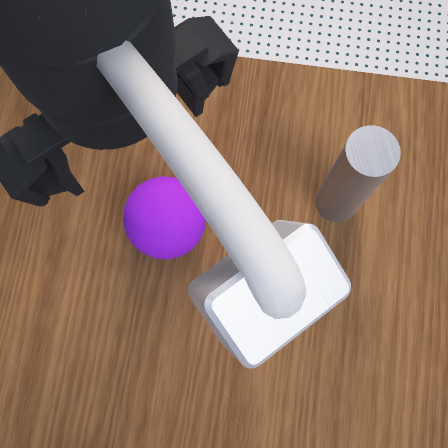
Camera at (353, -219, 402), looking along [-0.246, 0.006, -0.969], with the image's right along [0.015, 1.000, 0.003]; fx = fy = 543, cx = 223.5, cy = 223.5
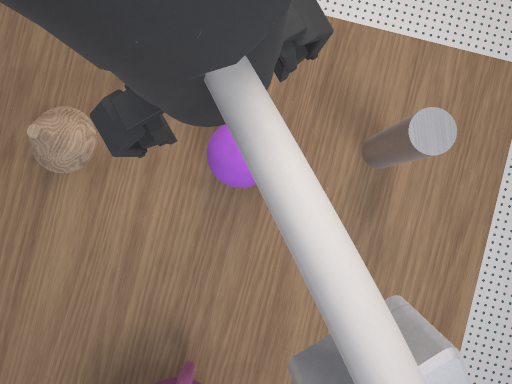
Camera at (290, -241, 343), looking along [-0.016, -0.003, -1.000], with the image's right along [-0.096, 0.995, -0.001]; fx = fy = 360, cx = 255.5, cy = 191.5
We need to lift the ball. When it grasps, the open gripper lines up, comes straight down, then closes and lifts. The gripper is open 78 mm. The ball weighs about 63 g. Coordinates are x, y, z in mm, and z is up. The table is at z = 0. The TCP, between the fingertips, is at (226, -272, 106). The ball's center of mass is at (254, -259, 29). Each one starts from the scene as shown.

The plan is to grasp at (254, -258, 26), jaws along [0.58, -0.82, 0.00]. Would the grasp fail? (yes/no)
no

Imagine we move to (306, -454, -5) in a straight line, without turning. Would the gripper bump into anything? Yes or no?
Yes

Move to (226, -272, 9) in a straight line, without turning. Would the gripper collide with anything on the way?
No
